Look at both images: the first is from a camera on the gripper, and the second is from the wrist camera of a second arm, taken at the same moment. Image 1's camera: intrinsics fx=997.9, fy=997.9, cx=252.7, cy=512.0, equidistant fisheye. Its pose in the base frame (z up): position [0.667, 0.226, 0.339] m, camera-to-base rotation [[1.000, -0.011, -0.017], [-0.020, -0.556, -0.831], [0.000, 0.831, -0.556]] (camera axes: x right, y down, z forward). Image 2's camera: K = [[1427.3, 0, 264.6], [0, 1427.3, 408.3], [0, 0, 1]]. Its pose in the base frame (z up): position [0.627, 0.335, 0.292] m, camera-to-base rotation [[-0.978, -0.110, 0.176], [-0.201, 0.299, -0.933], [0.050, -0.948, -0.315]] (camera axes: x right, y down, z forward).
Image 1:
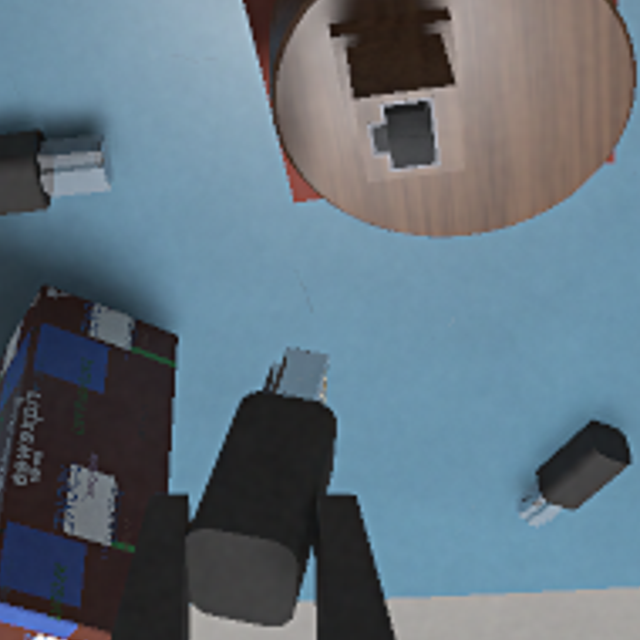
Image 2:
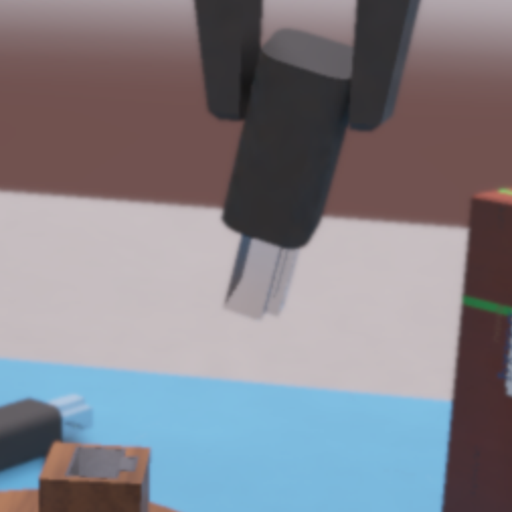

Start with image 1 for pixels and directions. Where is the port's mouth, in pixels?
x=410, y=135
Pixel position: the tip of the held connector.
x=306, y=379
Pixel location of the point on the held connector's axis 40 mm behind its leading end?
x=247, y=557
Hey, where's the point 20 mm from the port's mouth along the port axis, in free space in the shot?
x=427, y=218
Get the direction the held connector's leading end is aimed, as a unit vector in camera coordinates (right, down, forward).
[0.23, -0.68, 0.70]
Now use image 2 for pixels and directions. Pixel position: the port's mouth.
x=96, y=462
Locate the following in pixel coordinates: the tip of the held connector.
x=250, y=301
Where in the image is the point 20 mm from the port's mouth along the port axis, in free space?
x=98, y=335
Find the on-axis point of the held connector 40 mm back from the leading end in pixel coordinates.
x=308, y=78
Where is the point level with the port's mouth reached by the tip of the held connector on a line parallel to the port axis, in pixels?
x=245, y=406
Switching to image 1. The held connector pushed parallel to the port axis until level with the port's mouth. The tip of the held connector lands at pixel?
x=302, y=298
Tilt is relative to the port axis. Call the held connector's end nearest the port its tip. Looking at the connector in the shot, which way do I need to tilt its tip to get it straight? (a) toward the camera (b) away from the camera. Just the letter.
a
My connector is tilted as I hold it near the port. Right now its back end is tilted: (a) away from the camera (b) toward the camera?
b
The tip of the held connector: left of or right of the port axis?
Left
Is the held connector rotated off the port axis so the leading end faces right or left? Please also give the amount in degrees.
Right, 11 degrees
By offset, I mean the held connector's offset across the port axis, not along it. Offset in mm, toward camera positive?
-32.0 mm
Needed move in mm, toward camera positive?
32.0 mm
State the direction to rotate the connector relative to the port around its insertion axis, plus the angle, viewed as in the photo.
counterclockwise, 12°
